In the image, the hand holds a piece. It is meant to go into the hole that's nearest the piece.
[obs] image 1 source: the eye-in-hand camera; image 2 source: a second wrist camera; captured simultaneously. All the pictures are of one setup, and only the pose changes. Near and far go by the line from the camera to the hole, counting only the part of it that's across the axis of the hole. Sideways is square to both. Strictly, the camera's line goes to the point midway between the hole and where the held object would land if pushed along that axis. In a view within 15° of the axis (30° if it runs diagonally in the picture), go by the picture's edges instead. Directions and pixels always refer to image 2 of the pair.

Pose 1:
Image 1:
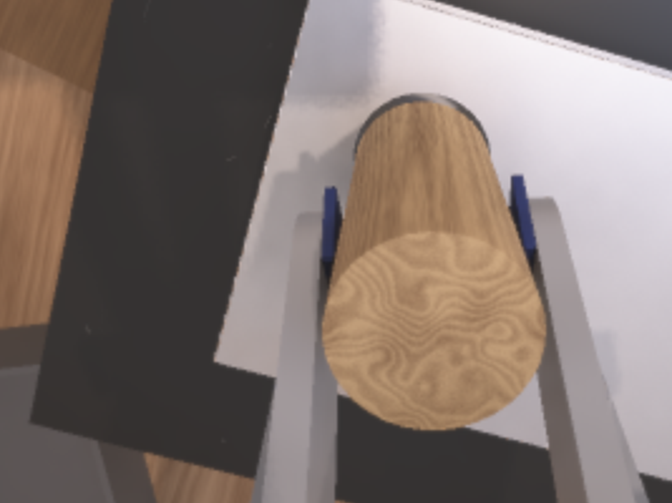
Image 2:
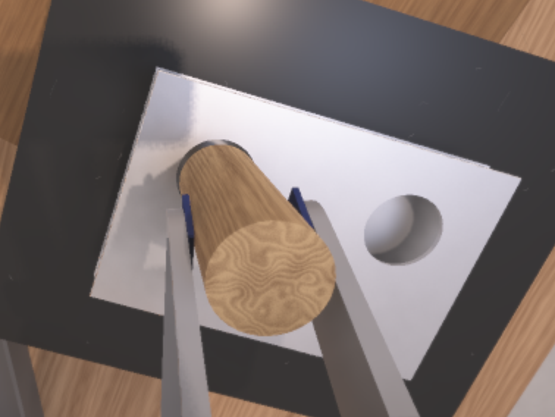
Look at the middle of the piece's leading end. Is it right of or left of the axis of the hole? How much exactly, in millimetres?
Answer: 0.0 mm

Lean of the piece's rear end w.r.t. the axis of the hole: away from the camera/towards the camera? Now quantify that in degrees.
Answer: 0 degrees

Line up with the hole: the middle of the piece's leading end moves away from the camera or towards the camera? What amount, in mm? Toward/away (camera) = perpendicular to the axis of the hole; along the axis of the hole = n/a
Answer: 0.0 mm

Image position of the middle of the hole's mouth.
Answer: x=216, y=178

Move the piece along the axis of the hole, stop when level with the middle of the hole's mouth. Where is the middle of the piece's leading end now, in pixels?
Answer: x=216, y=178

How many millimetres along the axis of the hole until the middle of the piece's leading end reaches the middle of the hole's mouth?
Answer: 4.8 mm

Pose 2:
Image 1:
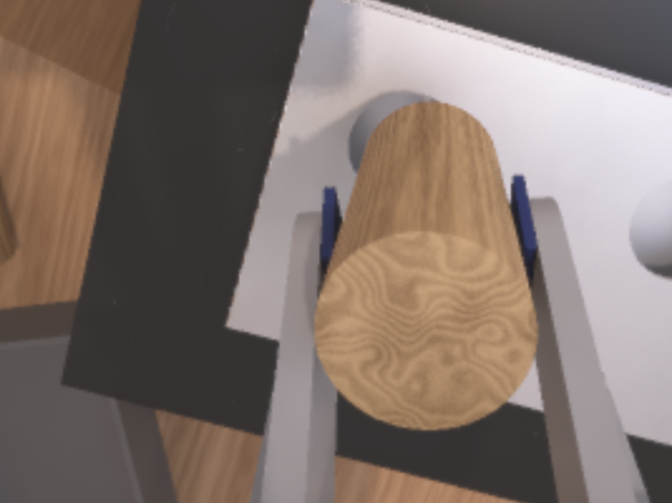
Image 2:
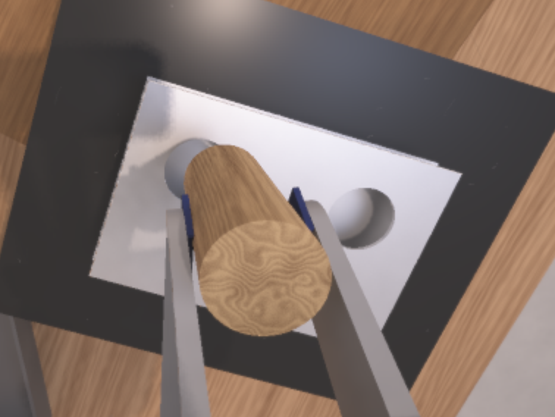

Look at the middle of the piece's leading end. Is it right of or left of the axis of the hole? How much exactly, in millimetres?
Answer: 7.2 mm right

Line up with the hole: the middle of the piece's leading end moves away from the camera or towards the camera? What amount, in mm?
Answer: 3.4 mm away

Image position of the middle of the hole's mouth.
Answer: x=198, y=172

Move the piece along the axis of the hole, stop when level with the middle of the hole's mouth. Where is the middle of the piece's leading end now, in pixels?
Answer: x=210, y=159

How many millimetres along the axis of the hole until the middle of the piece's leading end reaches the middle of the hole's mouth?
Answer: 29.2 mm
